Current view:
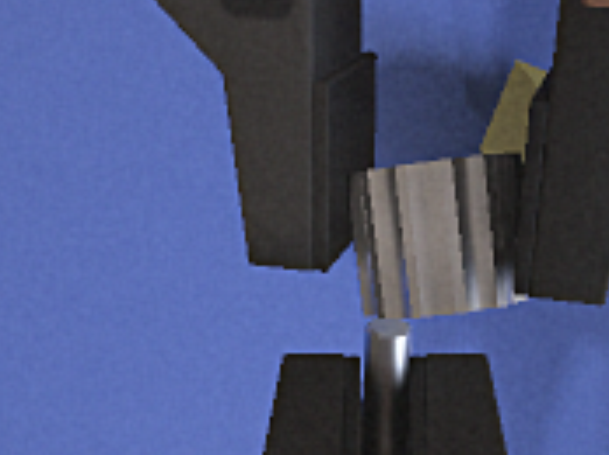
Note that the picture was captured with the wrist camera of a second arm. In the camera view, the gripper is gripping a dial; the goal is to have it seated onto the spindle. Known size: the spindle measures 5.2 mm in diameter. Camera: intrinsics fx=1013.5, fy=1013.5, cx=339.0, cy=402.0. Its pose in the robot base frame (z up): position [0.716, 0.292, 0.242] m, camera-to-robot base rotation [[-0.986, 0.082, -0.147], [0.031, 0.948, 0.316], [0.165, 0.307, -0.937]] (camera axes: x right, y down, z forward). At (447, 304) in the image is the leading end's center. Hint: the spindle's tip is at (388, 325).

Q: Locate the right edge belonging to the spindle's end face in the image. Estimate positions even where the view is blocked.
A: (411, 326)
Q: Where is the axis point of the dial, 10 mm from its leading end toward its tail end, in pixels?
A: (437, 211)
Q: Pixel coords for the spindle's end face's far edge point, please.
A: (389, 315)
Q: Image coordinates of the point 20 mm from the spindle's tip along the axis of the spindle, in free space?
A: (393, 144)
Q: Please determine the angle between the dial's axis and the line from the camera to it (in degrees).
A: 83.9°
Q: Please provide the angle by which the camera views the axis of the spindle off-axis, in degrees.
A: 65.8°
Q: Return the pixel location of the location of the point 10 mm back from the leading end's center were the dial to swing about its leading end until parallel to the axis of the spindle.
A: (452, 215)
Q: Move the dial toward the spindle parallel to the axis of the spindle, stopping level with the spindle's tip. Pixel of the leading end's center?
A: (445, 332)
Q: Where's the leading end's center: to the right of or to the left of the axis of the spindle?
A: Right
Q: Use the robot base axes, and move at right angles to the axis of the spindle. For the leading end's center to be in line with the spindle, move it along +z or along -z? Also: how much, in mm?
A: -z, 2.7 mm
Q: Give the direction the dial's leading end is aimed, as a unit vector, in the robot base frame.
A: [-0.07, 0.99, 0.14]
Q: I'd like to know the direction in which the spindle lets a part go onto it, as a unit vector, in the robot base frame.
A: [0.01, 0.98, -0.18]
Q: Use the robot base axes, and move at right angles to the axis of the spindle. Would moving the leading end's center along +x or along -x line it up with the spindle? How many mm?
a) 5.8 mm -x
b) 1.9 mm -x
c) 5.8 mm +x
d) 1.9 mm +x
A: c
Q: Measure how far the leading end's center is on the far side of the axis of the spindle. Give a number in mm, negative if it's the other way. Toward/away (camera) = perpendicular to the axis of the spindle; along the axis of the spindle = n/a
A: -1.2
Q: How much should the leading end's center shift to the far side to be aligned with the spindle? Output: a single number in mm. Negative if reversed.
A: 1.2
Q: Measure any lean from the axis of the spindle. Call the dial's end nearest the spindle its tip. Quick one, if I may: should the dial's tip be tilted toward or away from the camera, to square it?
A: Away
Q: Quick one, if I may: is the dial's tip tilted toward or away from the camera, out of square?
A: Toward
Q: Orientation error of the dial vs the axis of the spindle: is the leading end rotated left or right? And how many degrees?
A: Right, 9.0°
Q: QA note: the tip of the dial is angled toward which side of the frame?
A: Right
